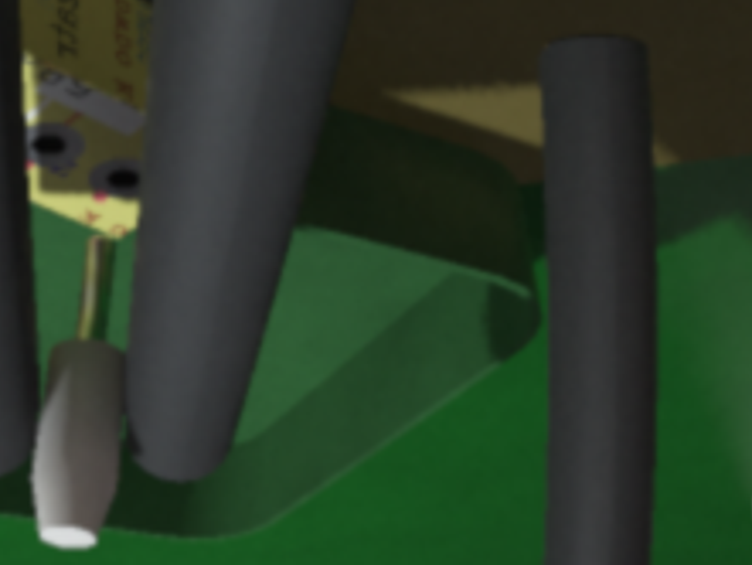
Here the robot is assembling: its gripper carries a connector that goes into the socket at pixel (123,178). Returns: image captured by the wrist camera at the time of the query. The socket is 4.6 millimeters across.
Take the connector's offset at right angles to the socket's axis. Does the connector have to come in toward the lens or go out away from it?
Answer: in
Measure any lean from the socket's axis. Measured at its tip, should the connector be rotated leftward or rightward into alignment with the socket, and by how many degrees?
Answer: Leftward, 5°
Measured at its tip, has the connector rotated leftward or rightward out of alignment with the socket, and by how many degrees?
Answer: Rightward, 5°
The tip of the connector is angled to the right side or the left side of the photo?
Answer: It is angled to the right side.
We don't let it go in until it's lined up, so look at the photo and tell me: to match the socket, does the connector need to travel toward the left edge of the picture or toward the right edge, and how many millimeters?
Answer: Toward the right edge, 2.9 mm
